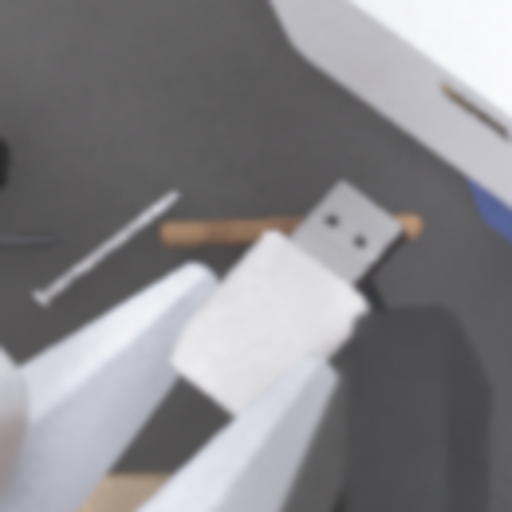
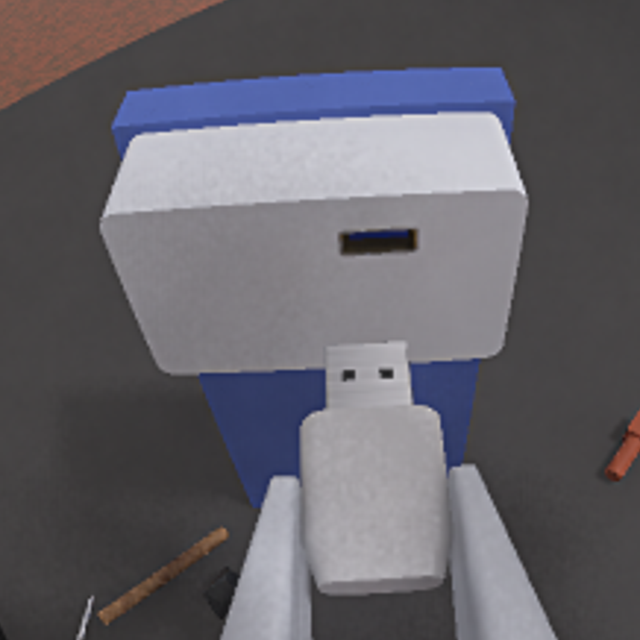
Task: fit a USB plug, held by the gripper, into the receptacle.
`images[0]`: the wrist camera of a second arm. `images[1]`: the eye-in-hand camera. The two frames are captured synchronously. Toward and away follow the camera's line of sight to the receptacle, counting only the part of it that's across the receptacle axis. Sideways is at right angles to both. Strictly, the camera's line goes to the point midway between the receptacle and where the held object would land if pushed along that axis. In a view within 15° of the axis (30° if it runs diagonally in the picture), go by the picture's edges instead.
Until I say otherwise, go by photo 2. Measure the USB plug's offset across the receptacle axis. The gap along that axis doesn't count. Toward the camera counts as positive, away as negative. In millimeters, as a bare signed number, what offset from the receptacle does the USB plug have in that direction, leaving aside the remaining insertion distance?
-3

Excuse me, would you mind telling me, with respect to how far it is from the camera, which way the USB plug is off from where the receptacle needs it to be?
Too far from the camera

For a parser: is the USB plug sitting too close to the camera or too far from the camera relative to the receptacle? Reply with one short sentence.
It is too far from the camera.

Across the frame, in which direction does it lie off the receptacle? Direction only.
left
